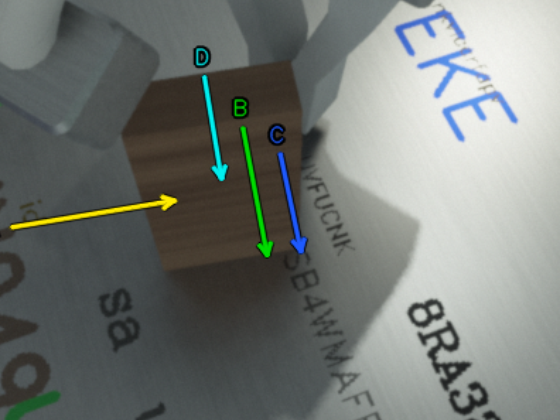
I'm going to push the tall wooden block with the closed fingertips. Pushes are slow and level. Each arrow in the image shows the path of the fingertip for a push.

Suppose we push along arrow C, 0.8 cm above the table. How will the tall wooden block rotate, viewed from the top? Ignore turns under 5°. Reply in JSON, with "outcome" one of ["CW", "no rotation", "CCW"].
{"outcome": "CW"}
